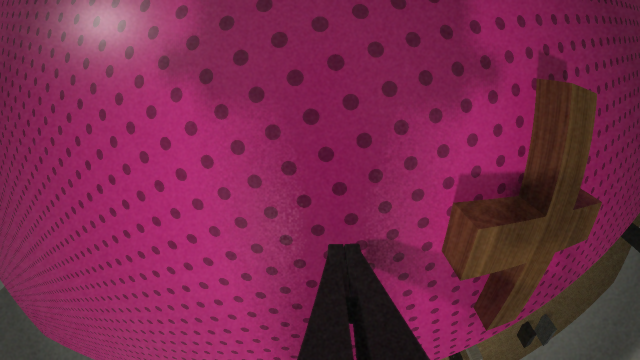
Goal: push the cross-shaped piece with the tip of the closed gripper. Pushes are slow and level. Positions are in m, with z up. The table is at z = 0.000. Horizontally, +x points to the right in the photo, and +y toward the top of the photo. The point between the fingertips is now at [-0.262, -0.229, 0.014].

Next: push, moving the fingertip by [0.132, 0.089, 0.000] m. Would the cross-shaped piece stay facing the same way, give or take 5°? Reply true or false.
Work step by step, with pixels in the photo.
The push goes from [342, 257] to [591, 82].
In the photo, it goes mostly right.
The center of mass is at [538, 225]. Projected to the push's height, it's at [541, 228].
The push's line passes above the center of mass.
Pushing right, above the center of mass, turns it clockwise.
Answer: false

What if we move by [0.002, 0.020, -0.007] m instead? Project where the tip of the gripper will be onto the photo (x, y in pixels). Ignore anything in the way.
[348, 206]
